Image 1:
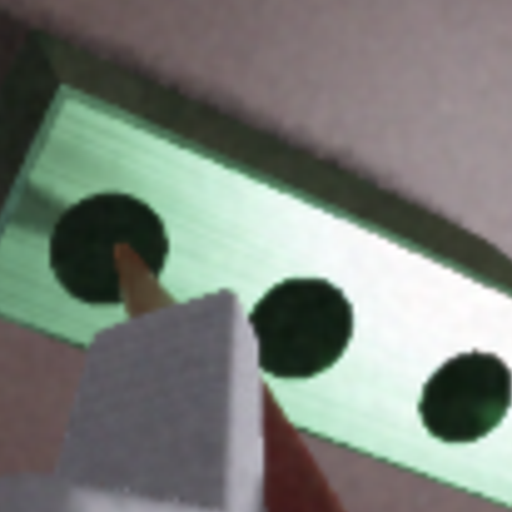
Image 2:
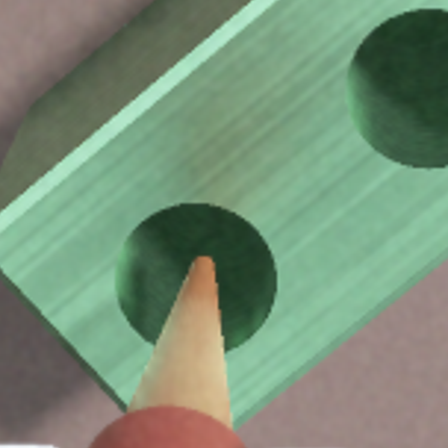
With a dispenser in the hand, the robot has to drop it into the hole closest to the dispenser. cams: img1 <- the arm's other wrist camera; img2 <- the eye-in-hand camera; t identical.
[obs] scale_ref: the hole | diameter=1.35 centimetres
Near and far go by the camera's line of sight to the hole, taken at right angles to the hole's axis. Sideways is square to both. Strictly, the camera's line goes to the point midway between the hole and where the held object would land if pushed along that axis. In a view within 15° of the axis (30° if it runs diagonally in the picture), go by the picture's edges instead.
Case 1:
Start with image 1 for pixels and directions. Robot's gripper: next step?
It's lined up and straight, so push it straight in.
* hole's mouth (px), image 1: [109, 250]
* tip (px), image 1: [122, 250]
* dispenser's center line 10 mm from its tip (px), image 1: [137, 281]
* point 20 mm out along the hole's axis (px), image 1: [139, 316]
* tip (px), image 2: [203, 266]
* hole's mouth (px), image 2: [195, 280]
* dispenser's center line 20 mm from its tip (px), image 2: [188, 360]
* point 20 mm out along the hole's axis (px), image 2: [180, 376]
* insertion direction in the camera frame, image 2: [0.01, -0.18, 0.98]
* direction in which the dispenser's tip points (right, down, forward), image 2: [0.01, -0.19, 0.98]
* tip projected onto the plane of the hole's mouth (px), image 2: [203, 265]
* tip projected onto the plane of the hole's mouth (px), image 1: [122, 249]
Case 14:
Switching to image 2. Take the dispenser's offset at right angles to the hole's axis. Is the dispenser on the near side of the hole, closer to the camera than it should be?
Yes
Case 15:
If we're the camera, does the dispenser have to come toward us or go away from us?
away from us
